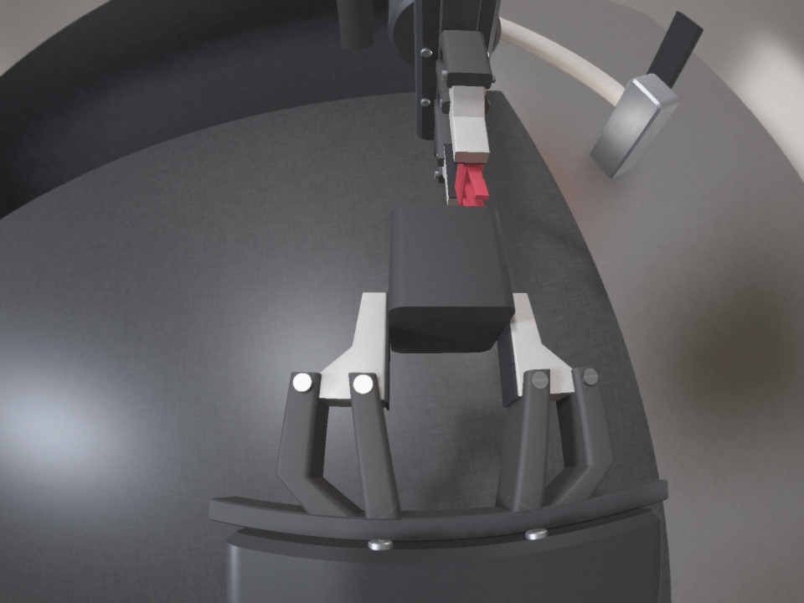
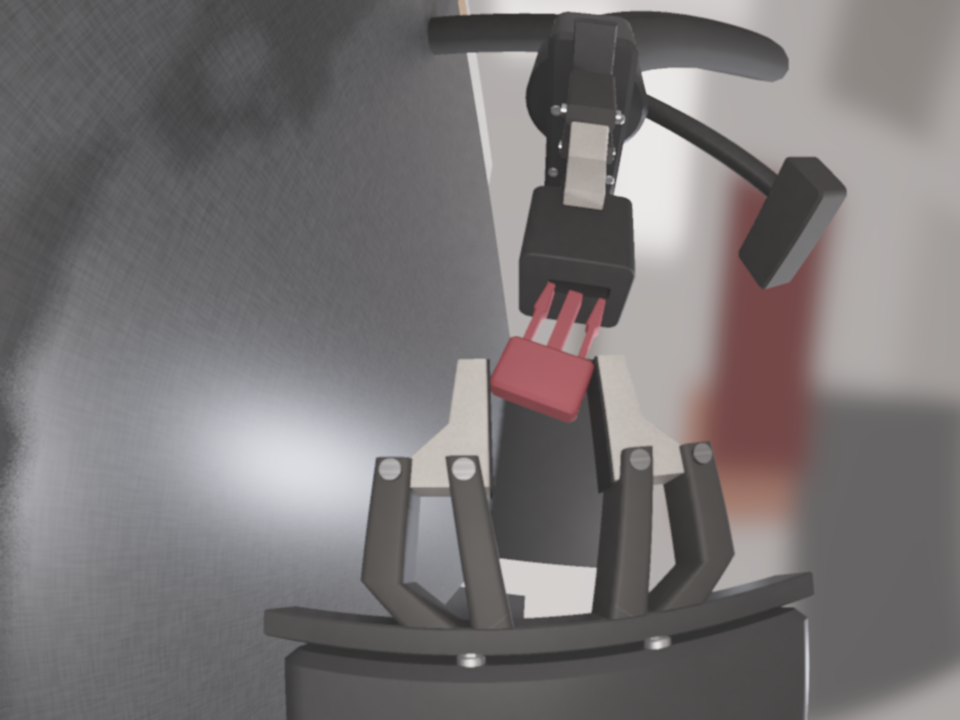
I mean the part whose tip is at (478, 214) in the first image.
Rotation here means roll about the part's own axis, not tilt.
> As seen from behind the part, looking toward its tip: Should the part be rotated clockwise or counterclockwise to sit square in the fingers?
clockwise
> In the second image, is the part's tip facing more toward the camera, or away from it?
away
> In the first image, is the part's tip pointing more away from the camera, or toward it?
toward
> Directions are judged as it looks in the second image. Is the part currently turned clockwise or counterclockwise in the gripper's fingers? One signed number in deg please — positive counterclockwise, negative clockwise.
4
